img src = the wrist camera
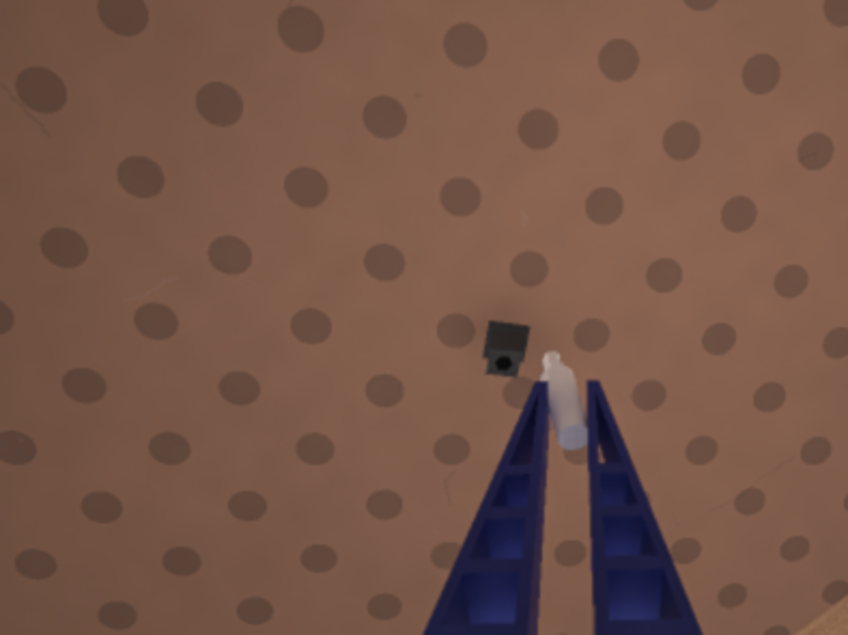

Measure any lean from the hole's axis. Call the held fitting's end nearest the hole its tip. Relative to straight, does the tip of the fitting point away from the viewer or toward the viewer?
away

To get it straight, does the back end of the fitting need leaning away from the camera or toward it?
Away from the camera

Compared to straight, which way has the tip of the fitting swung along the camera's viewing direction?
Away from the camera

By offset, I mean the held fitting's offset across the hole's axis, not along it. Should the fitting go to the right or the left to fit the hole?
It should go to the left.

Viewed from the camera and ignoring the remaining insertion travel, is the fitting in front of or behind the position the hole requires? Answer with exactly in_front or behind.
in_front

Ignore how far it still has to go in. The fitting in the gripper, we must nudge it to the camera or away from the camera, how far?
Away from the camera, 7.6 mm.

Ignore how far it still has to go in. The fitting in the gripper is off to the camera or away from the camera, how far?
To the camera, 7.6 mm.

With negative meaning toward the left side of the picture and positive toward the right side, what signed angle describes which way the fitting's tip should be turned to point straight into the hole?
+6°

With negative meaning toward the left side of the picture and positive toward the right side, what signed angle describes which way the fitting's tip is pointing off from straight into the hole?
-6°
